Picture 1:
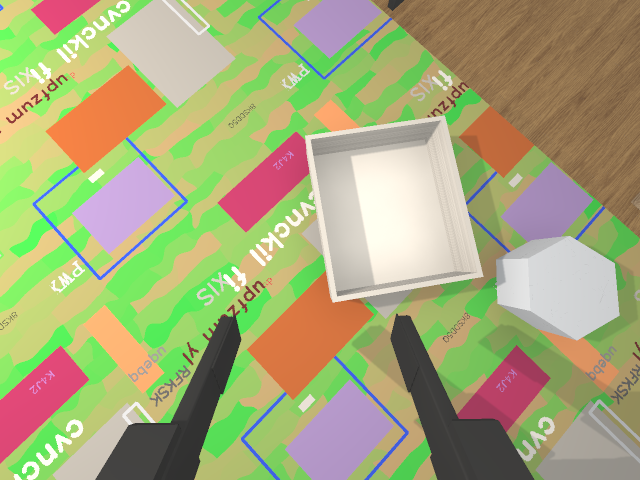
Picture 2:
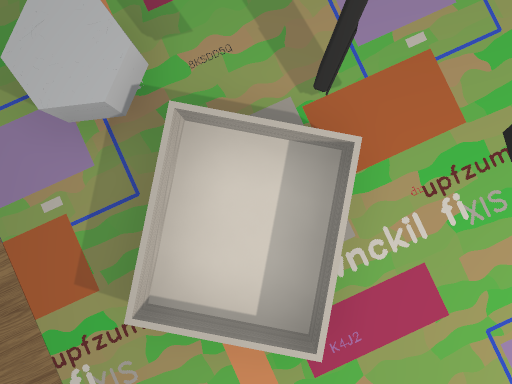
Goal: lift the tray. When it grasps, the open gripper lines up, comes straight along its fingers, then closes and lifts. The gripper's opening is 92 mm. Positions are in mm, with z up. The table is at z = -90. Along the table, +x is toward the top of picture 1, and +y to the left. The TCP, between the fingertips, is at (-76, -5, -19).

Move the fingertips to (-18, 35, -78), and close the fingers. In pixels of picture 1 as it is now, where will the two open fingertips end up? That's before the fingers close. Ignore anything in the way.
(218, 240) and (322, 240)

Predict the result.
A finger hits the tray on the way in.
